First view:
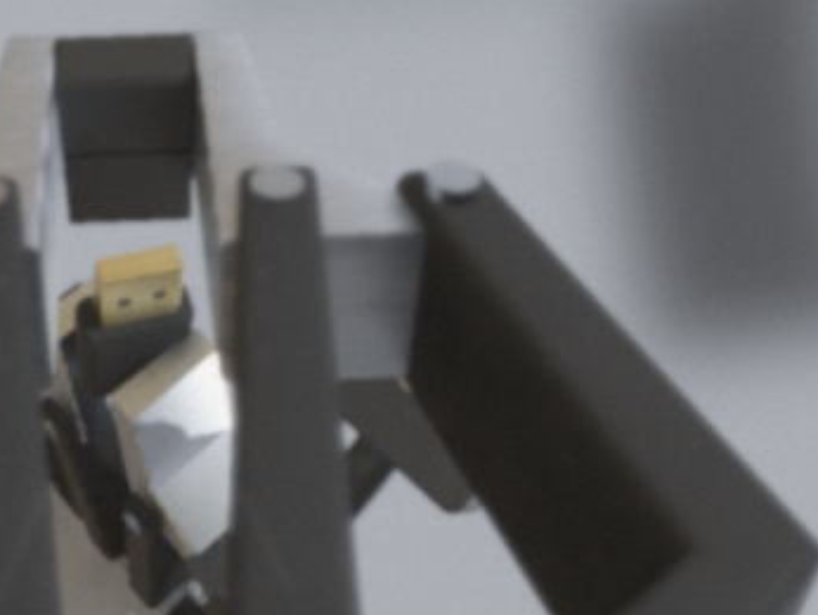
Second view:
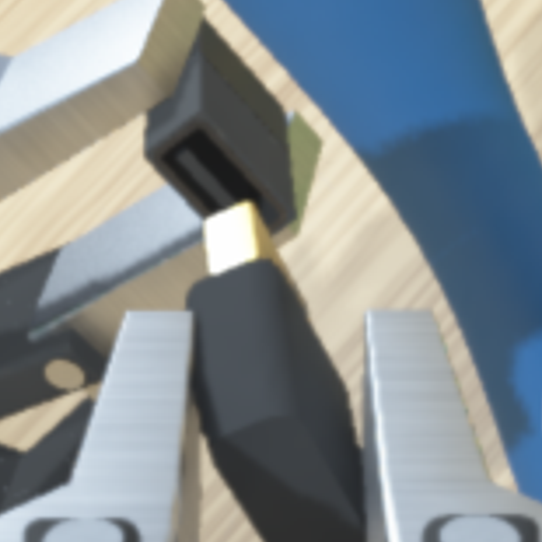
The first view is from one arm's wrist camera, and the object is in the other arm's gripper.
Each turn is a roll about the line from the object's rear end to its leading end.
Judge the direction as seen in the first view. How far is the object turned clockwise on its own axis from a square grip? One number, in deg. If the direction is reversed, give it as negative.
24
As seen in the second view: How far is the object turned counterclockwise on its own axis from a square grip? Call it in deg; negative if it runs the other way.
24
